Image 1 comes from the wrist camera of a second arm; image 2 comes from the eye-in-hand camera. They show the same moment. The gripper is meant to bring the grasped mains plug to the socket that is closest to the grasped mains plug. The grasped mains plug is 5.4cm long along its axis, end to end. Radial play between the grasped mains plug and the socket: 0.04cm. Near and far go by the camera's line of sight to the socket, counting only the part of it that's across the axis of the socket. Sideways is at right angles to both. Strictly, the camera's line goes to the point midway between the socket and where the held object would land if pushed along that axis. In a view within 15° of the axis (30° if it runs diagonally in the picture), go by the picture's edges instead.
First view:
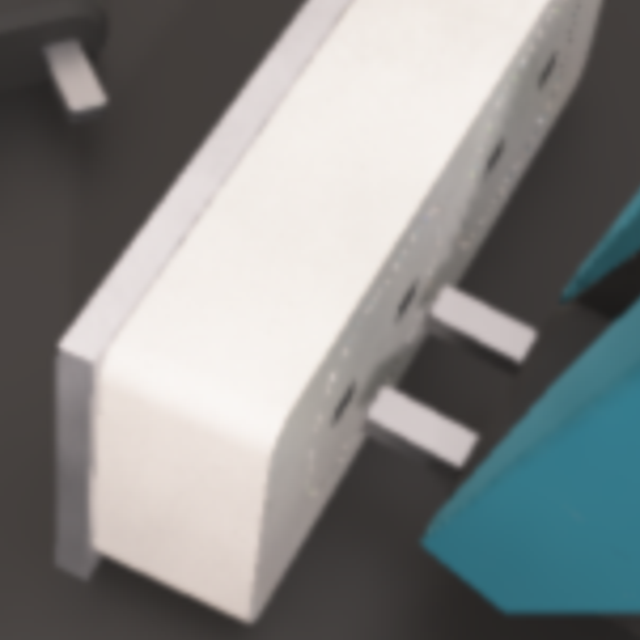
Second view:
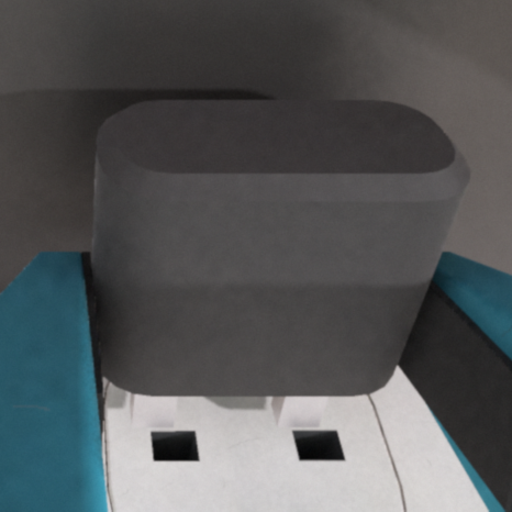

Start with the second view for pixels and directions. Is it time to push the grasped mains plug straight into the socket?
Not yet. Swing the grasped mains plug's back end 3 degrees to the right and 7 degrees toward the viewer, pivoting on its tip. Shift the grasped mains plug 4.6 mm to the right and 1.2 mm toward the viewer. Then push it straight in.

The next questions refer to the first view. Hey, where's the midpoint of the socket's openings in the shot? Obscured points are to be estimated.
[375, 351]

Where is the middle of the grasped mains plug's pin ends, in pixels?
[401, 355]

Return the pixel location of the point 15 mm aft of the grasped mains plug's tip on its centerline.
[491, 403]

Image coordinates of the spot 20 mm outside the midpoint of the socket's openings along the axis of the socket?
[502, 405]

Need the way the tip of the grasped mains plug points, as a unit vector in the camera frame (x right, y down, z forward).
[-0.86, -0.47, 0.20]

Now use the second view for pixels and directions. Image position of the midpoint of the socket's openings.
[246, 445]

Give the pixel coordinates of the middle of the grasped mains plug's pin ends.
[222, 417]

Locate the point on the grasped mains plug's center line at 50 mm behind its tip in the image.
[275, 159]

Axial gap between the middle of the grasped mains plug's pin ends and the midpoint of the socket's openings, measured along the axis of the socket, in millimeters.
2.8 mm

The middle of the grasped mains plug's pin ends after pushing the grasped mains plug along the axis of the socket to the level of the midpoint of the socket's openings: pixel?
[219, 426]

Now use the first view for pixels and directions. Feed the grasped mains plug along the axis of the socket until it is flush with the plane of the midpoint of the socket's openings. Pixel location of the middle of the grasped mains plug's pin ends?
[383, 347]
